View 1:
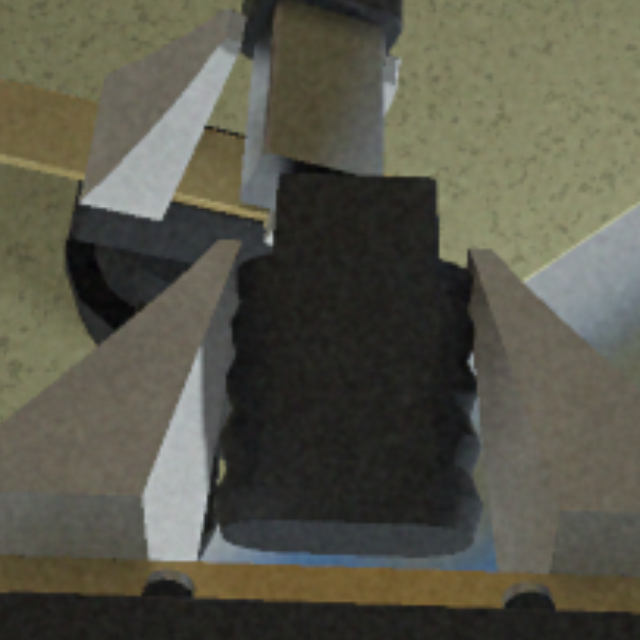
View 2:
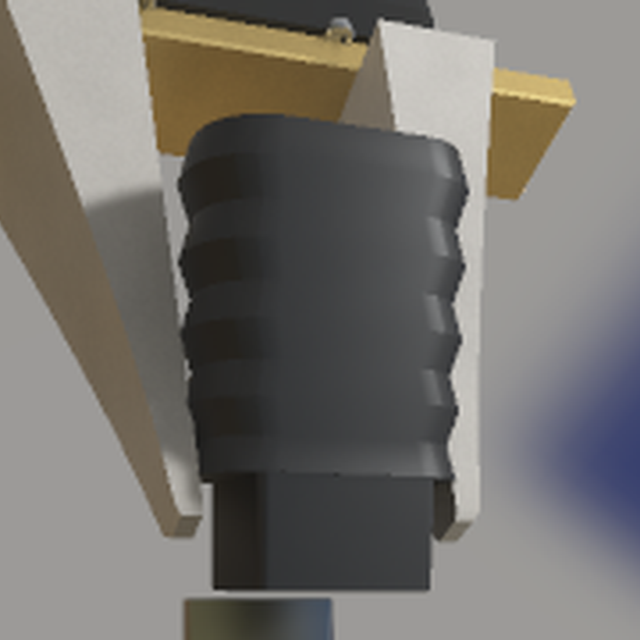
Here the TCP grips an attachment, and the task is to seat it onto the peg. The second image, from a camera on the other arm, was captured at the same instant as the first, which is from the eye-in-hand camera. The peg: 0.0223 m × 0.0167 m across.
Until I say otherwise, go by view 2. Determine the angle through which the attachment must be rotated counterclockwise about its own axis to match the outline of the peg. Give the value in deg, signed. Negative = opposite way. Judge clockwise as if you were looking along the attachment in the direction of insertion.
-20
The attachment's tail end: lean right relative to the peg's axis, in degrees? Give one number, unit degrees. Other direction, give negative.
0
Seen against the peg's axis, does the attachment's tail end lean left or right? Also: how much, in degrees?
0°
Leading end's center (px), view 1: (356,208)
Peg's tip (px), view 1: (310,191)
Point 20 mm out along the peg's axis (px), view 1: (304,291)
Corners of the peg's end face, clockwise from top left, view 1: (263,151), (386,181), (351,227), (237,201)
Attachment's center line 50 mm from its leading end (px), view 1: (348,479)
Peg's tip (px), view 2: (258,598)
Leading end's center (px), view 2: (318,591)
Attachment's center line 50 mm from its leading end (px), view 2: (324,227)
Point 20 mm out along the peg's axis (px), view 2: (259,460)
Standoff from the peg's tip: 1.1 mm
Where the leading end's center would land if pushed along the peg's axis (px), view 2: (318,598)
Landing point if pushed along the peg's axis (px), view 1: (356,203)
